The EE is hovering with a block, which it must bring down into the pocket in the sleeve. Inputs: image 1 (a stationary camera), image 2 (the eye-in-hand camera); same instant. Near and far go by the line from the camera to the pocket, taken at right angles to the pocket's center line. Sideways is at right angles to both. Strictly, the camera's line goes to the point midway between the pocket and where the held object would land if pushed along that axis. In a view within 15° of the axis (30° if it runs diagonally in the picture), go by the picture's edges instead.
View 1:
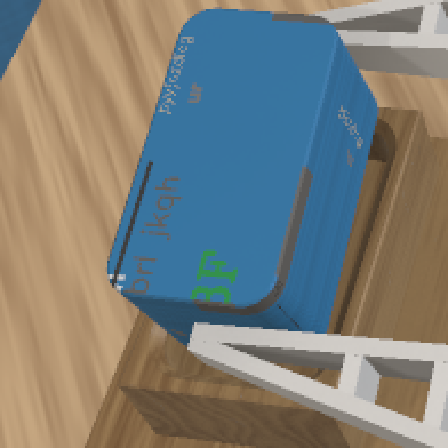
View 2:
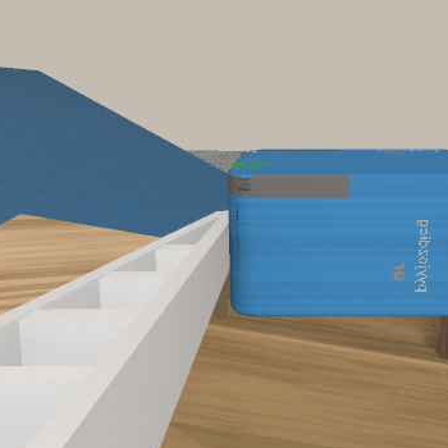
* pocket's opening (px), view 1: (277, 239)
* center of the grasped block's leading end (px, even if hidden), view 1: (278, 213)
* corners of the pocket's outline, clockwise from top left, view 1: (246, 112), (393, 126), (312, 384), (149, 364)
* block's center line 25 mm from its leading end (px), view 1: (230, 155)
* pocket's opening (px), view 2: (339, 303)
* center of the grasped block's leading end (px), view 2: (355, 287)
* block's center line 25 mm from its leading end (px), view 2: (356, 173)
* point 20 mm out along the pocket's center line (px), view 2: (355, 215)
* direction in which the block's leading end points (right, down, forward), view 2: [0.00, 0.99, 0.14]
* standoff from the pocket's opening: 4.4 mm
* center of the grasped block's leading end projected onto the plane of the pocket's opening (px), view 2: (351, 306)
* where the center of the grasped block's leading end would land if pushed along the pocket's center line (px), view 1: (284, 226)
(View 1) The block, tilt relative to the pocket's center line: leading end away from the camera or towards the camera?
away
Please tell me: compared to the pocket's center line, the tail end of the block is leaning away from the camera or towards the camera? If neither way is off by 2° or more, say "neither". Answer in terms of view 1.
towards
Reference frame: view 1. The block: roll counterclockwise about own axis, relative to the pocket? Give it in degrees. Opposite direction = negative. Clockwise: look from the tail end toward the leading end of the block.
+0.7
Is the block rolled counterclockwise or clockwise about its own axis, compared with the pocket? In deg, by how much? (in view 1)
counterclockwise, 0.7°
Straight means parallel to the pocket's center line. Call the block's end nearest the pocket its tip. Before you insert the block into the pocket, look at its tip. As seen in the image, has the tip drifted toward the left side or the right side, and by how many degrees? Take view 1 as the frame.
The right side, 6.0 degrees
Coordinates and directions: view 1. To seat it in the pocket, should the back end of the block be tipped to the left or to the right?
right
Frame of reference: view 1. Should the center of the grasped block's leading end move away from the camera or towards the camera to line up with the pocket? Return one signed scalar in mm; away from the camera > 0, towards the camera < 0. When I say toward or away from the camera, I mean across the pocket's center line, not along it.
-1.8
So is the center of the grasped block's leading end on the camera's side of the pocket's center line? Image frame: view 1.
no
